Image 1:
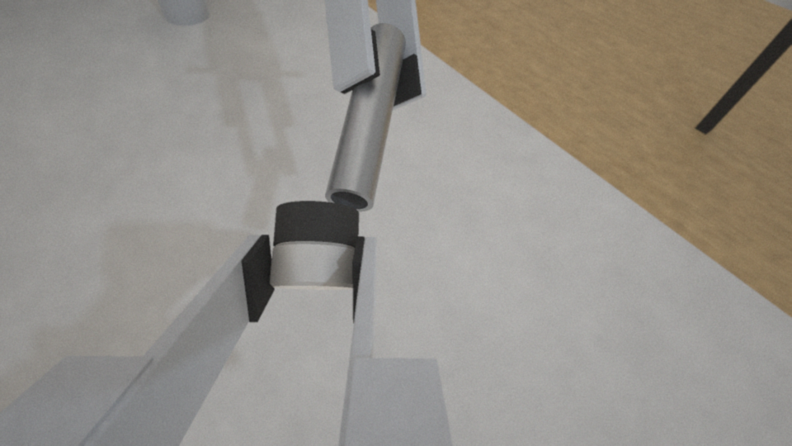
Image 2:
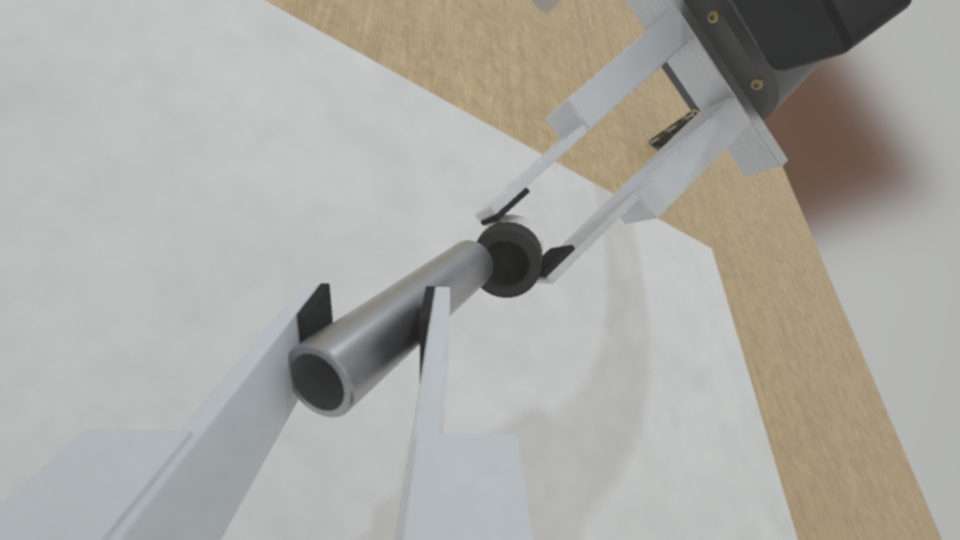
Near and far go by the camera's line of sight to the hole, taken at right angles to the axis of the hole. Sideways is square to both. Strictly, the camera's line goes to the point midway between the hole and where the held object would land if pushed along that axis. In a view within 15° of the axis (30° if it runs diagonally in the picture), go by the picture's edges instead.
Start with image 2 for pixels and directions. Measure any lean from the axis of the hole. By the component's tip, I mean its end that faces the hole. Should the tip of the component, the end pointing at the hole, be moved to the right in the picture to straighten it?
No
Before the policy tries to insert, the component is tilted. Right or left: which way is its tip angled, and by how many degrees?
Right, 12 degrees
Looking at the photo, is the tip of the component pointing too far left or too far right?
It's pointing too far right.
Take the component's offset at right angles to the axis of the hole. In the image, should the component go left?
No
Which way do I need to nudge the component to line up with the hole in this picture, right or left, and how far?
Right, 11.4 mm
